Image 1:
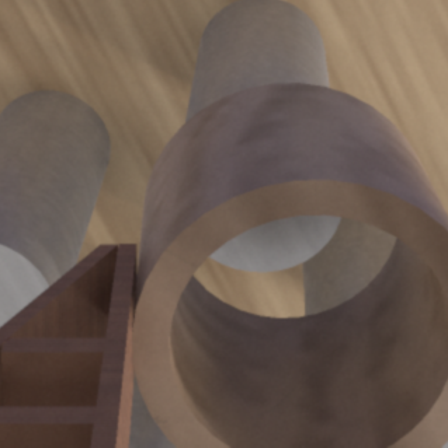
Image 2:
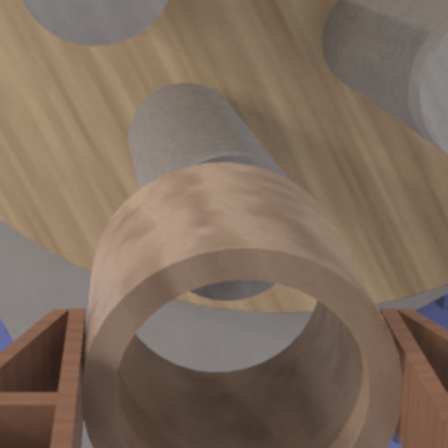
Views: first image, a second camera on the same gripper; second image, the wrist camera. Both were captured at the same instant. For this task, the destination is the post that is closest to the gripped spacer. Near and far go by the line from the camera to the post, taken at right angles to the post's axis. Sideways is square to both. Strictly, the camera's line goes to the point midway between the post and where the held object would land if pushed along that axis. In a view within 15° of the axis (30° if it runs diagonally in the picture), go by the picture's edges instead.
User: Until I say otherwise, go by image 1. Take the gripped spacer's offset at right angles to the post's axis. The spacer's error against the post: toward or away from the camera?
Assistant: Toward
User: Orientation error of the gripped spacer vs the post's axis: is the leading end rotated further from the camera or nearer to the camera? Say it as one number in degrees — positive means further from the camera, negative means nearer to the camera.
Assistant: 3
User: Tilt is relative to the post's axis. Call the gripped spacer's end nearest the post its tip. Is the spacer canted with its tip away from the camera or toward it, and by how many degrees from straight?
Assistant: Tip away from the camera, 3°
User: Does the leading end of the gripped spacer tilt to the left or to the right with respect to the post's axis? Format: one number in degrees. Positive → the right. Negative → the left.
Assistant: -5
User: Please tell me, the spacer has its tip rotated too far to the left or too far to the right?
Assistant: Too far to the left.
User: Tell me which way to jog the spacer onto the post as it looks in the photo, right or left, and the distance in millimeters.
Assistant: Left, 3.0 millimeters
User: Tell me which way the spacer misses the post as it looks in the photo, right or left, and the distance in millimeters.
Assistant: Right, 3.0 millimeters
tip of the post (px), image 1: [257, 198]
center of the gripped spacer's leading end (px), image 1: [286, 216]
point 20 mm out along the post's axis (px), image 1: [254, 320]
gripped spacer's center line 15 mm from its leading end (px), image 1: [304, 306]
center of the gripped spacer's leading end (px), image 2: [219, 281]
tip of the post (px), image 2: [231, 228]
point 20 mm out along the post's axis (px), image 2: [272, 308]
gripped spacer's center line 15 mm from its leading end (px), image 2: [235, 361]
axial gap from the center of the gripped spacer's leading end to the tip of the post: 7.8 mm
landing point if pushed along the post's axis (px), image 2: [206, 252]
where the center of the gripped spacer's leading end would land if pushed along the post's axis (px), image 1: [285, 175]
